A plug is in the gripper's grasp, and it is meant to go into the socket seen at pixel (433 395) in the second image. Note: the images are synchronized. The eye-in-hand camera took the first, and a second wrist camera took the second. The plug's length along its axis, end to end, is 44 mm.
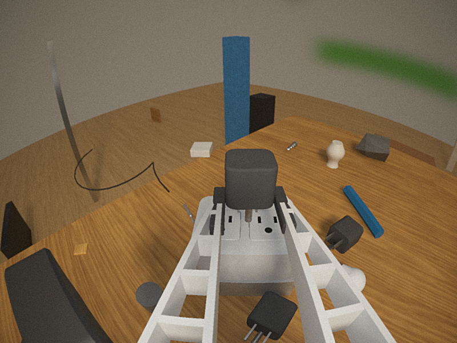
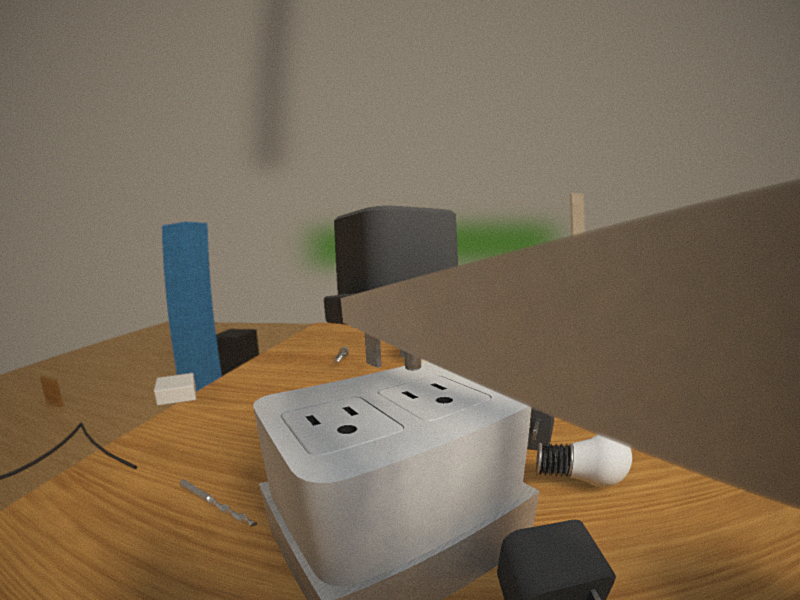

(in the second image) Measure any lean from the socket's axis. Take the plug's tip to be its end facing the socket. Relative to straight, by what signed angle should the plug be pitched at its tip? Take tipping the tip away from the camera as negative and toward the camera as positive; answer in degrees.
-2°
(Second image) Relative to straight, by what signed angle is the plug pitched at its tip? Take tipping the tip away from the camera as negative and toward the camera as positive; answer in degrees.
+2°
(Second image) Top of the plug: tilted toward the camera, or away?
Away
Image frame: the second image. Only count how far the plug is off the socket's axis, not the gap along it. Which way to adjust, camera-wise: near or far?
Far.
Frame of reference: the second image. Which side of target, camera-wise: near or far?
Near.
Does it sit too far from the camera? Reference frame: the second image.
No.
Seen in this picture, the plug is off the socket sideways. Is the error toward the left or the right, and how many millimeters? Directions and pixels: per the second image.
Toward the left, 10 mm
